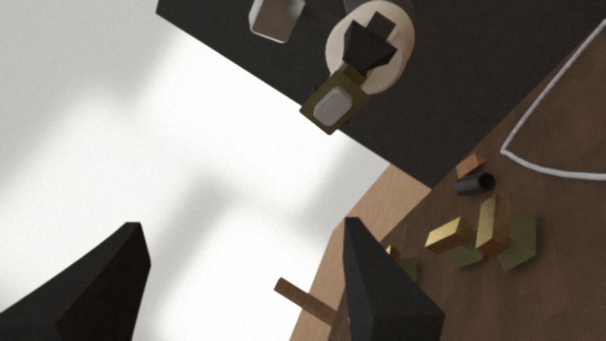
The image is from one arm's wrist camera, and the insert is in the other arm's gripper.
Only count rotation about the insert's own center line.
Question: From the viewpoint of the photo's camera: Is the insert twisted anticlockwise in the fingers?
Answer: no
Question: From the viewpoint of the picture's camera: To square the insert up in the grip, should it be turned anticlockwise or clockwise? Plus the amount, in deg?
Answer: 12° anticlockwise
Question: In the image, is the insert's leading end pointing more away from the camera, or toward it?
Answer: toward
